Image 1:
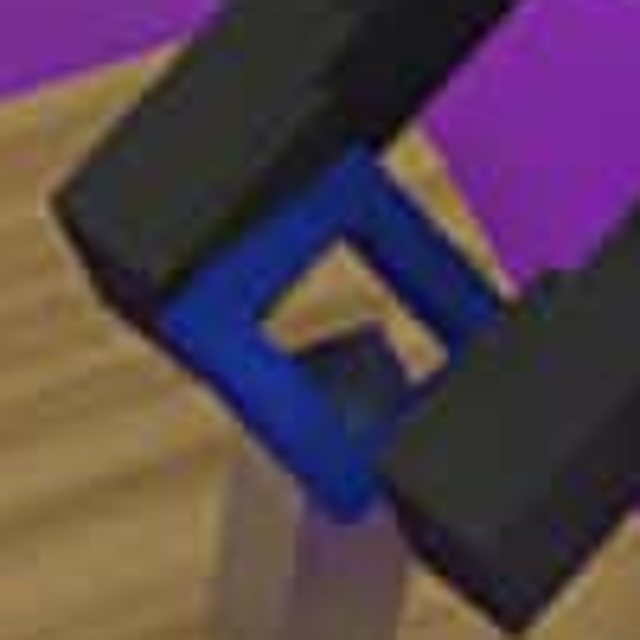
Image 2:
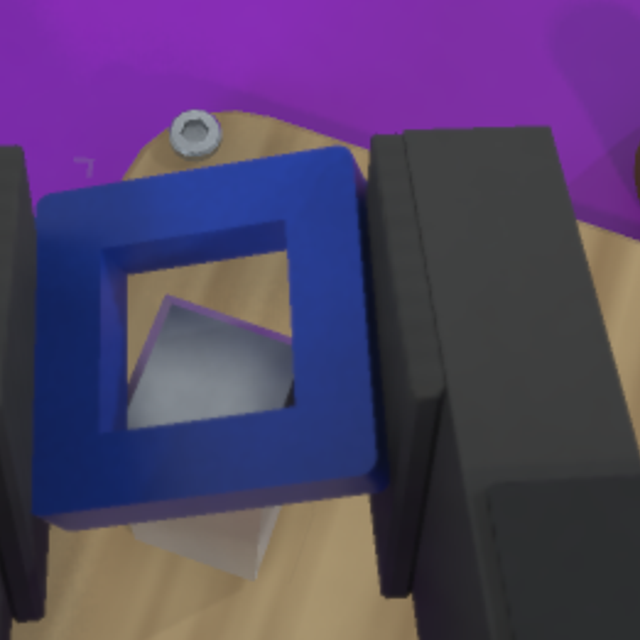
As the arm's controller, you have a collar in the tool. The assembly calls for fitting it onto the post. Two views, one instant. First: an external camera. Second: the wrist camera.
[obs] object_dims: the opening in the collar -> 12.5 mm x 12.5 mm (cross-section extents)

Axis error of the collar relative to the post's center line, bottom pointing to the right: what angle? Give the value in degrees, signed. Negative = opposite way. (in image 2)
17
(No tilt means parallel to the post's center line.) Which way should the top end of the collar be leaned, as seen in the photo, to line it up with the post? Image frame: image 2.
Right
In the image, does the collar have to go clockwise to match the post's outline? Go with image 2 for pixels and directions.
Yes.
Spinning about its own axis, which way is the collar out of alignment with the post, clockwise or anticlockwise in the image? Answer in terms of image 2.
It's out anticlockwise.
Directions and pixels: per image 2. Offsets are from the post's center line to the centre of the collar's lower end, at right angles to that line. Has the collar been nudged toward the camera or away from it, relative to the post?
Away from it
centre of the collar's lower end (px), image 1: [342, 348]
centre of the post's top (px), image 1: [345, 392]
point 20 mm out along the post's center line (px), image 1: [373, 247]
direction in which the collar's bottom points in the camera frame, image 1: [-0.22, 0.23, 0.95]
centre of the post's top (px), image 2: [212, 390]
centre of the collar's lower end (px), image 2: [217, 348]
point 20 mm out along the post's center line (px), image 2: [208, 296]
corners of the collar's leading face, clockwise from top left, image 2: [64, 223], [367, 174], [393, 492], [57, 534]
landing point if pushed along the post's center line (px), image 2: [218, 377]
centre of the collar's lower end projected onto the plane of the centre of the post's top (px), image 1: [333, 396]
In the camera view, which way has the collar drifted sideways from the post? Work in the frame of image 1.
To the left
